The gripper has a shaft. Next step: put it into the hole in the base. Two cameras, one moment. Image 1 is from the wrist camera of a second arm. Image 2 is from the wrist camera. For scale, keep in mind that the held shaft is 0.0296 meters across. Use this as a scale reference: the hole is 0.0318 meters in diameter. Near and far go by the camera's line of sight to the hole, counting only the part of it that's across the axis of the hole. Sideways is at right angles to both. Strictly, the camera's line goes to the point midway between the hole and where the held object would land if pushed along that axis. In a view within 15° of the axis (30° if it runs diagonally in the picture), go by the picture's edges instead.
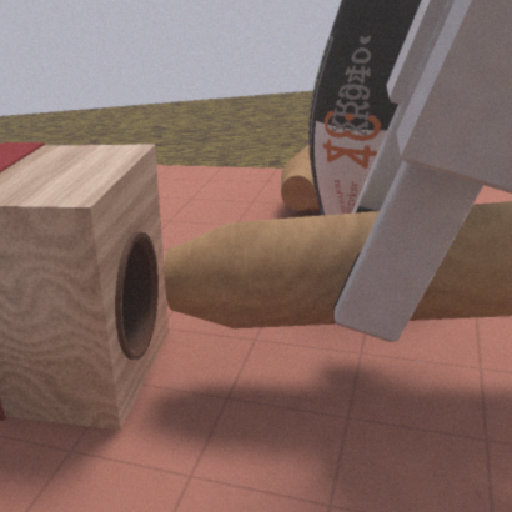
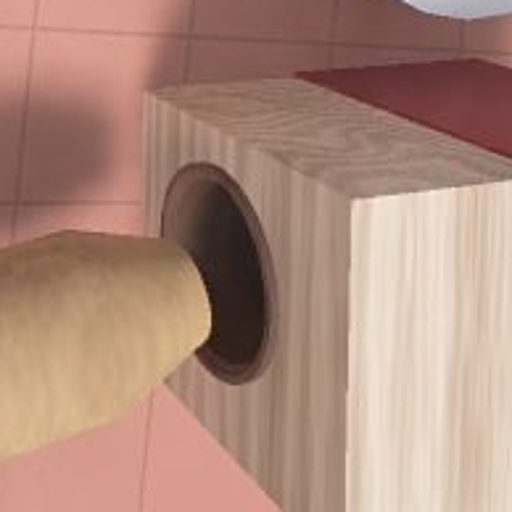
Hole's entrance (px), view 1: (141, 296)
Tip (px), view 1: (169, 280)
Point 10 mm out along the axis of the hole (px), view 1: (174, 298)
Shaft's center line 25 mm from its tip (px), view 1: (257, 274)
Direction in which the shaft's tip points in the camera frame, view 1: [-0.98, 0.04, 0.18]
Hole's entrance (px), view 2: (209, 270)
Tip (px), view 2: (182, 290)
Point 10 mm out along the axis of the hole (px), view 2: (159, 277)
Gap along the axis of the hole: 8.9 mm
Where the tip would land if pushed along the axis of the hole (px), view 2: (227, 283)
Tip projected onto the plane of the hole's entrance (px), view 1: (139, 278)
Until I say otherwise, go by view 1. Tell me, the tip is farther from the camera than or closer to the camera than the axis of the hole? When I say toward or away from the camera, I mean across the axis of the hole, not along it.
Closer
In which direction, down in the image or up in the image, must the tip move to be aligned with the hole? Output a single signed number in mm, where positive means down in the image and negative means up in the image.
5.2
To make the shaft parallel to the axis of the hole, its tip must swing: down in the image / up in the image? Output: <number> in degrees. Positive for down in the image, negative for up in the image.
-6.2
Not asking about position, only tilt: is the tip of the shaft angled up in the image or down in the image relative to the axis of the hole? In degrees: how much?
6.2° down
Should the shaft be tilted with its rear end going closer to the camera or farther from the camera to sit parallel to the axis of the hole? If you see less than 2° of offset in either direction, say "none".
Closer
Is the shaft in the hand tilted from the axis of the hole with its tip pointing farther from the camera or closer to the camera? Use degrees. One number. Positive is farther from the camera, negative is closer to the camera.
-5.7
